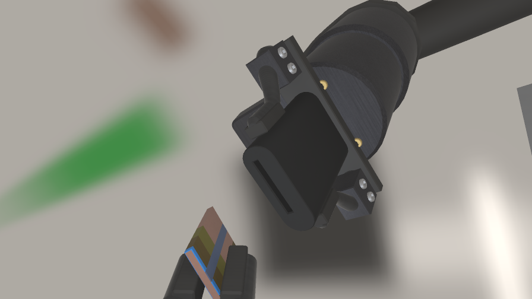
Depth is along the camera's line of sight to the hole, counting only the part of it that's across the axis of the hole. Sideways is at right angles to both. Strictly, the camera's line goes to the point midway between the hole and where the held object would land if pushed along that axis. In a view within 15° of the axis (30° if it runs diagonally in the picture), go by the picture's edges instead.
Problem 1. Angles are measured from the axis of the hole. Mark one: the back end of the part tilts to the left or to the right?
right
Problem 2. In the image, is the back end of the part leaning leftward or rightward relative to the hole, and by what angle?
Rightward, 9°
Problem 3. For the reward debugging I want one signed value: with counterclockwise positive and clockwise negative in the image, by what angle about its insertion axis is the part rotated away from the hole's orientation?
-3°
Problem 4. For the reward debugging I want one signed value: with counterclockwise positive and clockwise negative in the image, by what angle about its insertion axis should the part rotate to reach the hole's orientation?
3°
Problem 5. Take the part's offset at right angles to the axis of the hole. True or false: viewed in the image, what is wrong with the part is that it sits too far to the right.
False
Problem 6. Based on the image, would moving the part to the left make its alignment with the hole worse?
Yes
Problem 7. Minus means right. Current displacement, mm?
2.6 mm
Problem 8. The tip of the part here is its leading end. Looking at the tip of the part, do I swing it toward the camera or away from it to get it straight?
Toward
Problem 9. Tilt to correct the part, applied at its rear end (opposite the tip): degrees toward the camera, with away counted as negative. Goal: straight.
-31°
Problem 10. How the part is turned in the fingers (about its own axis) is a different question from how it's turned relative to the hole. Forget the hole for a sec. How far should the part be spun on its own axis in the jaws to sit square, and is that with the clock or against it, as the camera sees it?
30 degrees with the clock
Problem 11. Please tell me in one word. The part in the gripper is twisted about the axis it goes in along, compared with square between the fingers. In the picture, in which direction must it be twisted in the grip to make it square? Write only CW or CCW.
CW
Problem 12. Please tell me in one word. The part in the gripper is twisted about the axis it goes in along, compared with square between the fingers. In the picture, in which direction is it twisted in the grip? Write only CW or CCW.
CCW
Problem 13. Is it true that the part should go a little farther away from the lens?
No
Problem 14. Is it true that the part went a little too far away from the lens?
Yes
